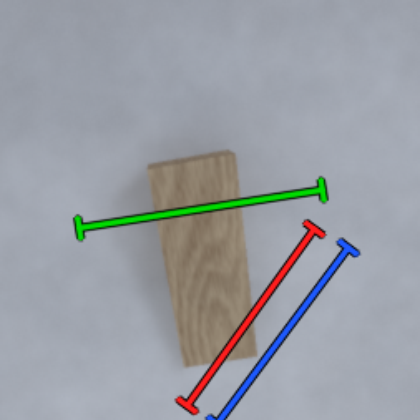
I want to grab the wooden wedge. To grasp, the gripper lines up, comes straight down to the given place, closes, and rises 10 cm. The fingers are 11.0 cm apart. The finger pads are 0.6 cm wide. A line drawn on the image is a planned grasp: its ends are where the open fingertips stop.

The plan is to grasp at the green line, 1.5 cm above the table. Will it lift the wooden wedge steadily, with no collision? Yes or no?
Yes
